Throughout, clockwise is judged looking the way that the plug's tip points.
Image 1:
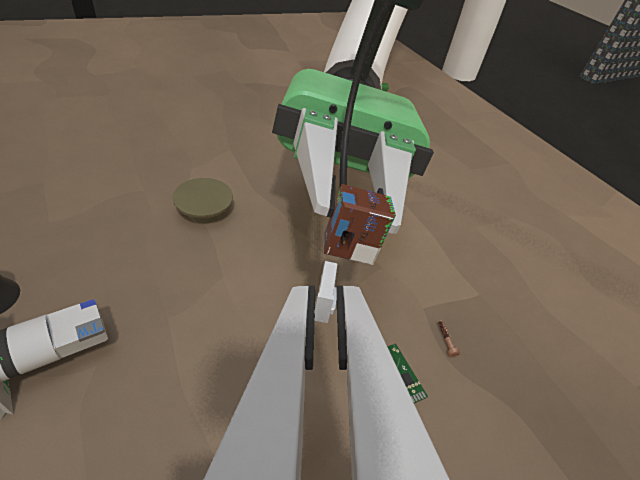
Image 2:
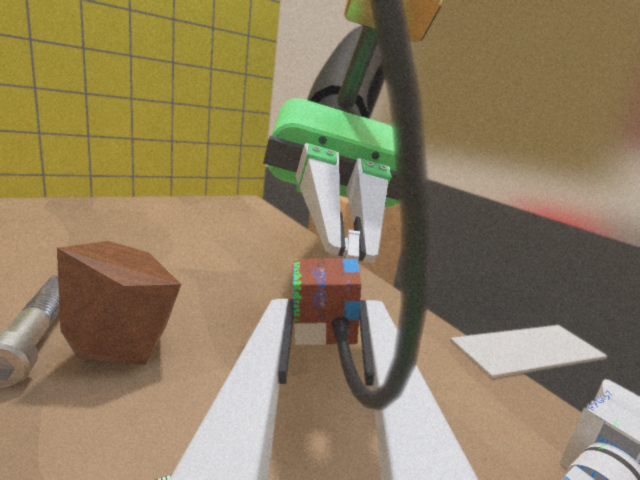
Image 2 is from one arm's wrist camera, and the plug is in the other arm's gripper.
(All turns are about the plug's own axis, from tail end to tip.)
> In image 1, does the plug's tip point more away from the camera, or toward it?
Away
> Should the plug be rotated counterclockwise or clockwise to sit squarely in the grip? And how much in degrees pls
Counterclockwise, 10 degrees
